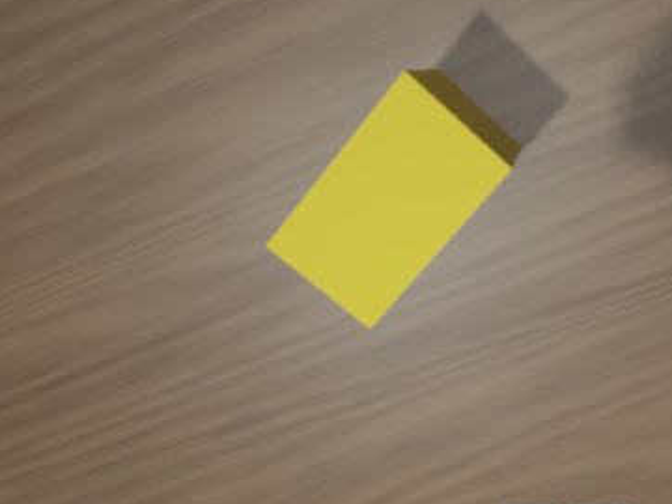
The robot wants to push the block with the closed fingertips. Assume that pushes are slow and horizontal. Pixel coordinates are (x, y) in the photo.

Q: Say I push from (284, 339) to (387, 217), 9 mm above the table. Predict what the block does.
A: It slides along with almost no turn.
